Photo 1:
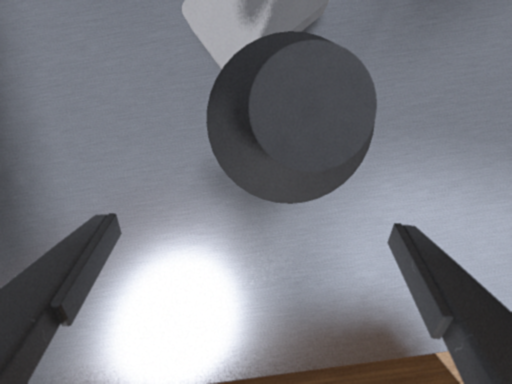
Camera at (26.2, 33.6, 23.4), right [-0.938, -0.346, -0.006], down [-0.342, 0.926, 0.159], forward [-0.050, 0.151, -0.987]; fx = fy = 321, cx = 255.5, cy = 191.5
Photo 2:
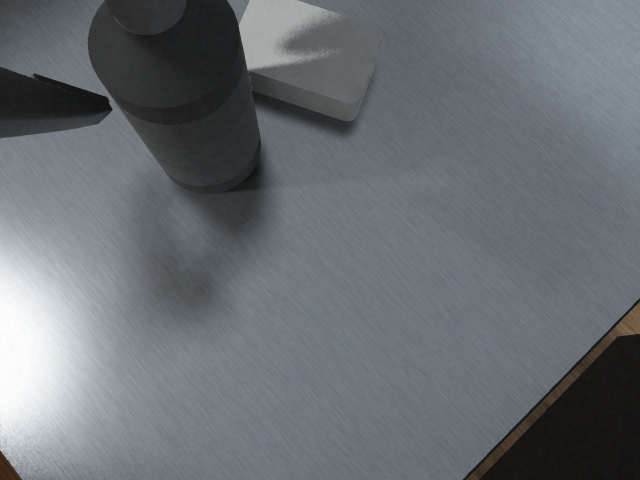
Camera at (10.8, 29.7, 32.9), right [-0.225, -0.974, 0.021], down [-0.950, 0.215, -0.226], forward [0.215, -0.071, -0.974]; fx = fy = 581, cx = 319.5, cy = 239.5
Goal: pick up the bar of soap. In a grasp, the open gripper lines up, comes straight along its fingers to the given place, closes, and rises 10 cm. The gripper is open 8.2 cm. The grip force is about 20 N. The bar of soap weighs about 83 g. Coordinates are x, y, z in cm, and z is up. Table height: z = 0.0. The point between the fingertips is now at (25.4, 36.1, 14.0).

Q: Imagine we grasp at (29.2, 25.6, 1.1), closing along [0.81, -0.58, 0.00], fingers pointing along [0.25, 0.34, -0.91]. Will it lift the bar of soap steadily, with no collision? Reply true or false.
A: true
